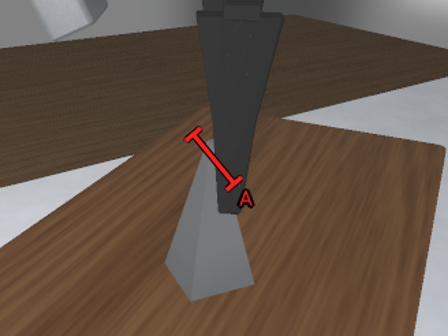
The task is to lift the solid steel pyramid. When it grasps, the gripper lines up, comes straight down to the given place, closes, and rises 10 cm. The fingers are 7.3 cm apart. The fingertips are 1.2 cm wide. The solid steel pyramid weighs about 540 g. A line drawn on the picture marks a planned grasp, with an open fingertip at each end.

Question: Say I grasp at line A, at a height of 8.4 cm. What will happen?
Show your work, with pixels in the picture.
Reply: Open fingertips: [193, 134] and [234, 183]
Way in: clear.
The fingers overlap it by 1.0 cm from their tips.
Width at the pads: 0.8 cm
Once gripped, the pads press on it about 10° from head-on.
Weight: about 540 g
Center of mass: [209, 240], 0.0 cm horizontally from the middle of where it's gripped
The pads can hold that.
Answer: It's held firmly, and lifts cleanly.
